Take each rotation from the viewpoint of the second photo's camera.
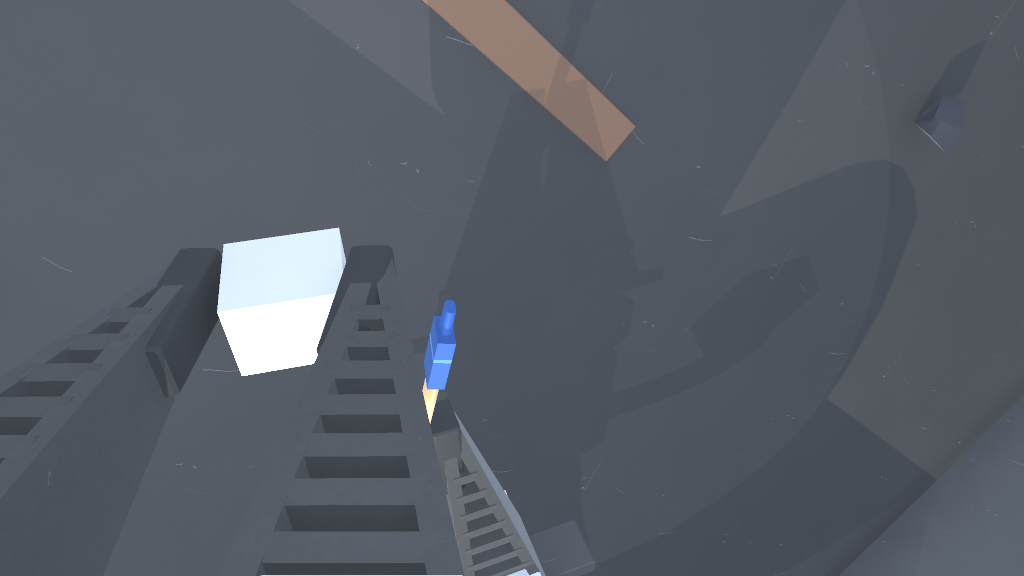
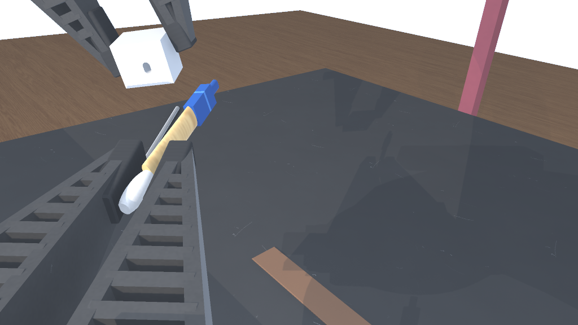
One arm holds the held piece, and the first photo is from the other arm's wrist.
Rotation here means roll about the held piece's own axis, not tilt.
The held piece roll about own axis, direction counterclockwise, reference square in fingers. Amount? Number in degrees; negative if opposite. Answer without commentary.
11

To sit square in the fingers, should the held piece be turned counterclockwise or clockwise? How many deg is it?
clockwise, 11 degrees
